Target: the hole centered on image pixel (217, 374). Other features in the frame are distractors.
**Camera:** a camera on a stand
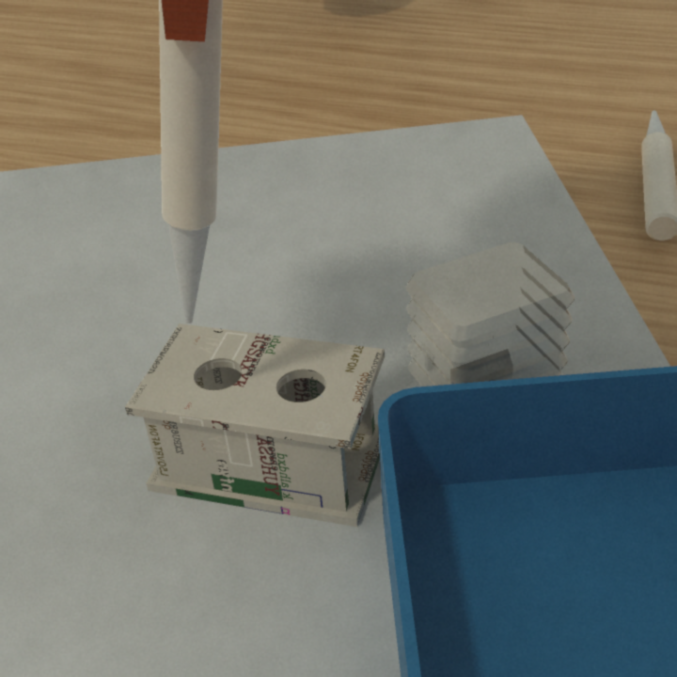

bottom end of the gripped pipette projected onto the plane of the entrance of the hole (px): [205, 404]
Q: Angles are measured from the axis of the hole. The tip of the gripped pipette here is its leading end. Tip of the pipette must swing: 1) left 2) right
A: 2
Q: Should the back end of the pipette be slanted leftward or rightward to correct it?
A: It should be slanted leftward.
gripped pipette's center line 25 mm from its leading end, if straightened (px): [171, 236]
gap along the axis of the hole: 28.3 mm
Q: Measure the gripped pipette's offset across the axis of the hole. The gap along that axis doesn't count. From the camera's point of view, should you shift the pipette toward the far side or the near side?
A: The far side
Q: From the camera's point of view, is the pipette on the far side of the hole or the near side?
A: The near side
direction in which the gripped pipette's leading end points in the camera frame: [-0.11, 0.77, 0.63]
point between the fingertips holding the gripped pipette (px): [186, 19]
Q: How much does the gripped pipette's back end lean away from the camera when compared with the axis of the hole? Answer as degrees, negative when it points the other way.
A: -3
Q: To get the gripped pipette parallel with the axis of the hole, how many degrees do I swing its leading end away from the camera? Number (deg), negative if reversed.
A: -3
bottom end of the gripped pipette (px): [188, 321]
